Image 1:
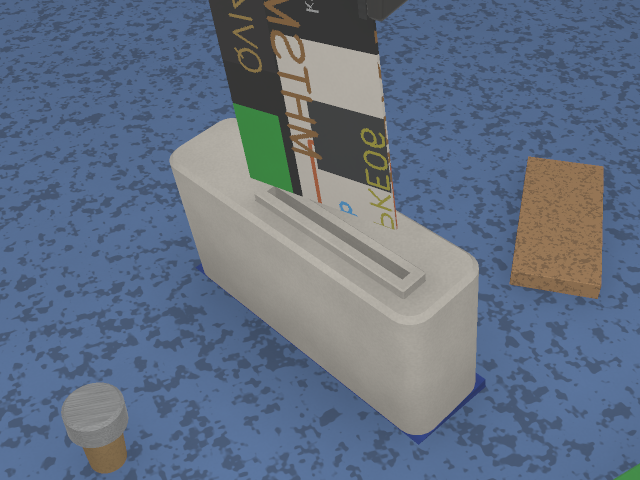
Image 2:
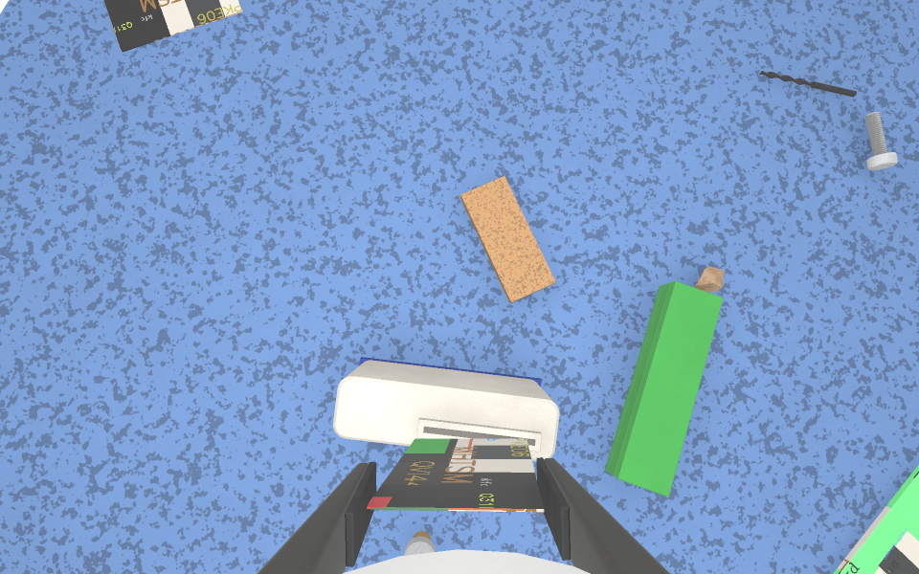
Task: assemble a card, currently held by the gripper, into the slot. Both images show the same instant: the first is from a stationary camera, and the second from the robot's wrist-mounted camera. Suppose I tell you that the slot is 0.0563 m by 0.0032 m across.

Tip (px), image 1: (319, 202)
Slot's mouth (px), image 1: (333, 229)
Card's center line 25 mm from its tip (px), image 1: (306, 126)
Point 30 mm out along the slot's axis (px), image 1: (322, 148)
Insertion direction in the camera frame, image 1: [0.11, 0.70, 0.70]
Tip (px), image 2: (470, 439)
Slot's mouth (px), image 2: (479, 436)
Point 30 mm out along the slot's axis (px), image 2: (483, 457)
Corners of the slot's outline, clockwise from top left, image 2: (424, 426), (535, 439), (534, 445), (423, 432)
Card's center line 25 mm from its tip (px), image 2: (466, 453)
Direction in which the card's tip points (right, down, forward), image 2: [0.08, 0.08, 0.99]
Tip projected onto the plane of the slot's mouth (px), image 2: (469, 434)
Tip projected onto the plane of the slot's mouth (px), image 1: (322, 221)

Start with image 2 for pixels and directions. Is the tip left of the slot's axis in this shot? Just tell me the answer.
Yes

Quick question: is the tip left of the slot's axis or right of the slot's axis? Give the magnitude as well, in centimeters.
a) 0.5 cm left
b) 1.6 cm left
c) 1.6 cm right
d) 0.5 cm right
a

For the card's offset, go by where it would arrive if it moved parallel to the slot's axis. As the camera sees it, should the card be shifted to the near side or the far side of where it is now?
the far side

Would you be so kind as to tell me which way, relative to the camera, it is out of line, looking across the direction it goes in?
Toward the camera

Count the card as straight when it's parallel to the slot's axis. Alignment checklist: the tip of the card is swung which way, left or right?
right

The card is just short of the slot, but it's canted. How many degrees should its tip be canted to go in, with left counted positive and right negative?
+4.8°

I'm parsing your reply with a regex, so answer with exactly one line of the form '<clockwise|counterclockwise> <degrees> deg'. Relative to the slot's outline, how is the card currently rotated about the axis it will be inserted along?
counterclockwise 8.2 deg

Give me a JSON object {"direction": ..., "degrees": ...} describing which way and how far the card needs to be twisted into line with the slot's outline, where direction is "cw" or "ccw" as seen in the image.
{"direction": "cw", "degrees": 8.2}

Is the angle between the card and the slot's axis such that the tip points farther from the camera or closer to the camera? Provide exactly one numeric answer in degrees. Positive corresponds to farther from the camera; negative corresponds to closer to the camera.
4.9

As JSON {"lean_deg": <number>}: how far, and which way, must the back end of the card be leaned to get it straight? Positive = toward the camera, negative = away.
{"lean_deg": -4.9}
